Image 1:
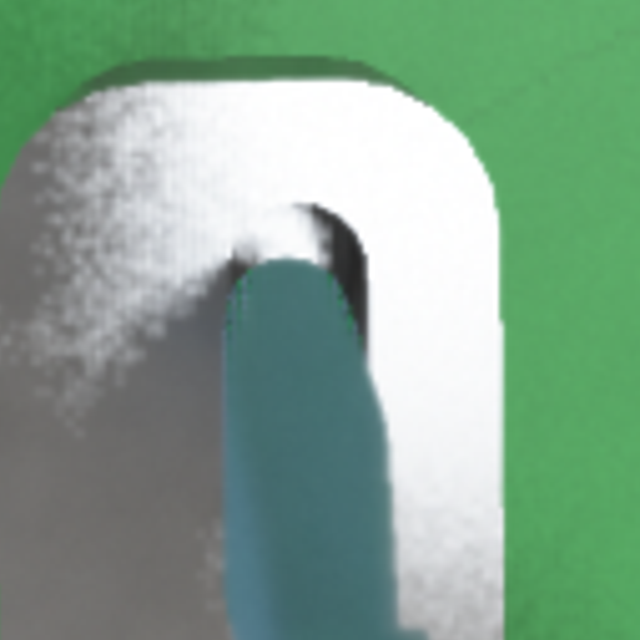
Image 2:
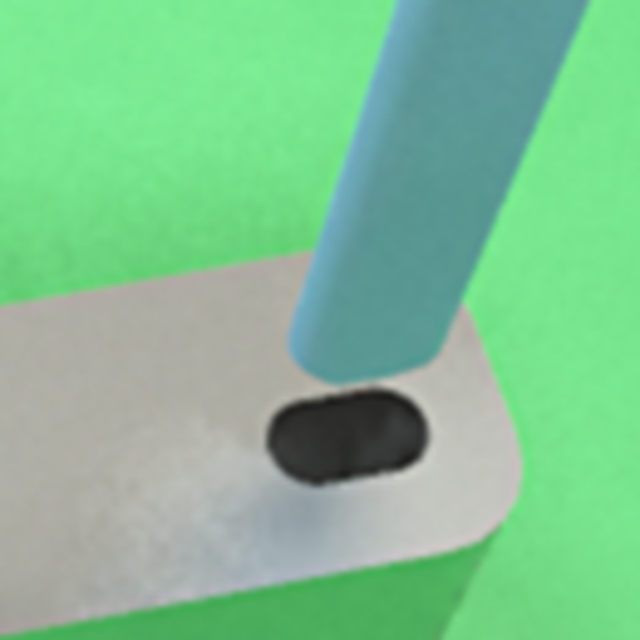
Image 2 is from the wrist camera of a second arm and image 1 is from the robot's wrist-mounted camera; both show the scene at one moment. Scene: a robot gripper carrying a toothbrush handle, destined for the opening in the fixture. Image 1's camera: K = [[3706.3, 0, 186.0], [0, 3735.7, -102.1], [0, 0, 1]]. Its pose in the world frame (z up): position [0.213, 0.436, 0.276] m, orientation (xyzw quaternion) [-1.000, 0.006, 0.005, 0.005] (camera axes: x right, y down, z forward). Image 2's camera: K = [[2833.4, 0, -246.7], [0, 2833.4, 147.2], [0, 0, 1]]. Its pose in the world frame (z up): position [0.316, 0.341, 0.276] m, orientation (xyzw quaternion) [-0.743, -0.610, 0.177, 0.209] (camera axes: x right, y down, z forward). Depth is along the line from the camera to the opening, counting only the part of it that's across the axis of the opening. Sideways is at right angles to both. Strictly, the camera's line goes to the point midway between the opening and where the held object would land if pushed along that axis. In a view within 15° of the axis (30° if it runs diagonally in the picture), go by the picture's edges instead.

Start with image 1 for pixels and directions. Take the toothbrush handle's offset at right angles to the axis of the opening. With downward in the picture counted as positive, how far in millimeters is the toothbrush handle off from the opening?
+1.1 mm
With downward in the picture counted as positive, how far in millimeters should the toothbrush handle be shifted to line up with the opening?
-1.1 mm
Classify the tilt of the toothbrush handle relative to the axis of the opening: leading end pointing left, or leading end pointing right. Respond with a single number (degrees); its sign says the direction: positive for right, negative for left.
0
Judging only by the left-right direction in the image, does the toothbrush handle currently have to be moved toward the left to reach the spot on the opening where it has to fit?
No
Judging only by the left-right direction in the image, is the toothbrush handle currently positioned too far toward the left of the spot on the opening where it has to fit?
Yes
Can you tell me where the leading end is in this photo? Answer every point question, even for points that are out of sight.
(285, 366)
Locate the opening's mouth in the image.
(299, 323)
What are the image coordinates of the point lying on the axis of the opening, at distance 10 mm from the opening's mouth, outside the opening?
(303, 341)
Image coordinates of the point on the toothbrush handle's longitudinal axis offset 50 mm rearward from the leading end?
(304, 498)
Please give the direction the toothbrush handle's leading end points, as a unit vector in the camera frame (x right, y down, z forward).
[0.01, 0.01, 1.00]
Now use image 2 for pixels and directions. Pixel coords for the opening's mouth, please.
(348, 436)
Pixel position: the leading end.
(357, 360)
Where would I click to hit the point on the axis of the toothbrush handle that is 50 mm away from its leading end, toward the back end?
(481, 31)
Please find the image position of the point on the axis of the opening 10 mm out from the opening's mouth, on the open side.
(368, 384)
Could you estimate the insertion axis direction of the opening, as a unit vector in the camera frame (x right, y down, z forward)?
[0.01, 0.53, 0.85]
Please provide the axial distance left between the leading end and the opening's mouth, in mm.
12.9 mm
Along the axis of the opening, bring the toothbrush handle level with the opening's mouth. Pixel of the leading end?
(332, 427)
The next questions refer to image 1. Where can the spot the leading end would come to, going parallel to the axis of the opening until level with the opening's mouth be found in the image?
(281, 342)
